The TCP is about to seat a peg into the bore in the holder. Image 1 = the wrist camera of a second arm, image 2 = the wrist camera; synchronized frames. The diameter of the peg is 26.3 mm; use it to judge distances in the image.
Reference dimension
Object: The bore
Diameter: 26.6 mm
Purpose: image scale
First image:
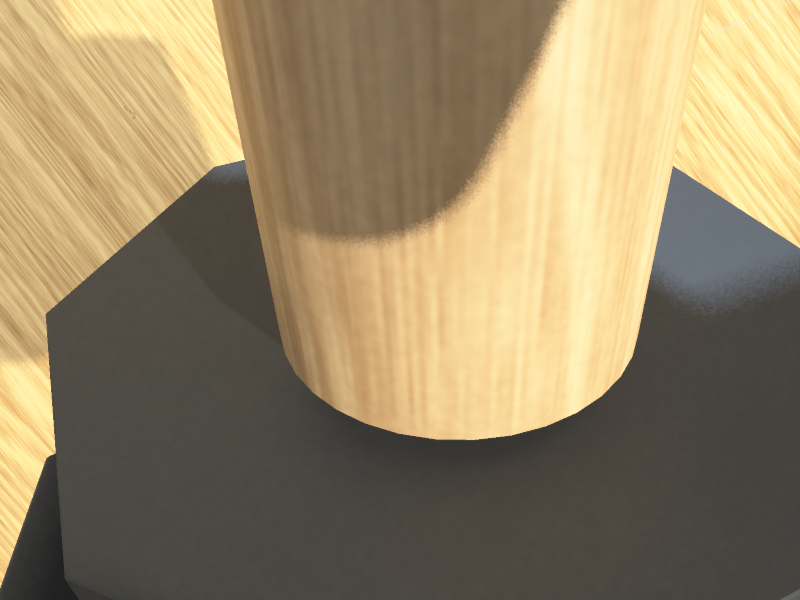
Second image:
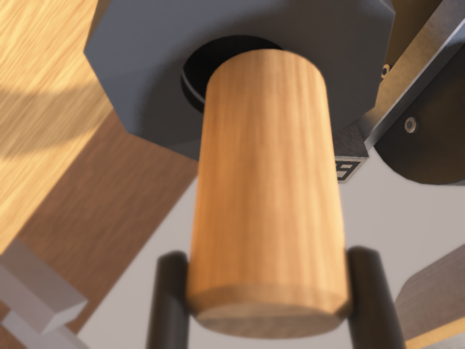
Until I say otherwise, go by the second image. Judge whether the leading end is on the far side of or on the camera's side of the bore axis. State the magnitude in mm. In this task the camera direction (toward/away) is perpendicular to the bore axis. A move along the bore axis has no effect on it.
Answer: 1 mm to the far side
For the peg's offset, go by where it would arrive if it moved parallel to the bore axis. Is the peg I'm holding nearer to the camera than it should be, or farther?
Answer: It's farther than it should be.
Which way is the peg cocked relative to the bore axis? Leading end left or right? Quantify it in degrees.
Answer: 2.9° right
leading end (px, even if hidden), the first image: (455, 325)
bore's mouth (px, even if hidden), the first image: (437, 294)
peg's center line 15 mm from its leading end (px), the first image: (454, 145)
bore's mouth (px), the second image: (239, 84)
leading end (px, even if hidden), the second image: (265, 90)
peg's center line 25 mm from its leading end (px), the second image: (266, 184)
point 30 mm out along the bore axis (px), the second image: (242, 197)
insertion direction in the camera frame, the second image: [-0.01, -0.83, 0.56]
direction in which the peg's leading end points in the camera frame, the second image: [0.04, -0.83, 0.56]
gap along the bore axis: 2 mm
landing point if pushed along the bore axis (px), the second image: (264, 85)
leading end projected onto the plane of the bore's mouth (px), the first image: (455, 341)
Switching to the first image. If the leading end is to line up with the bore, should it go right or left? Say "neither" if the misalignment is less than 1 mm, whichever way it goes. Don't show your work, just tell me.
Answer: left
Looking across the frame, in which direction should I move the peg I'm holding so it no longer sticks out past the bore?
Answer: To the left.
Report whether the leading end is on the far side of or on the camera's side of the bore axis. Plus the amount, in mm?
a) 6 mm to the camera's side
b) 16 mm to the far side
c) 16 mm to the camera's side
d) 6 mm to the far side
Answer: a
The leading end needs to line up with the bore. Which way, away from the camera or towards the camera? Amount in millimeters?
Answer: 6 mm away
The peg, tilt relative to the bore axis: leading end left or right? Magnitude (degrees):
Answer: 1.0° right
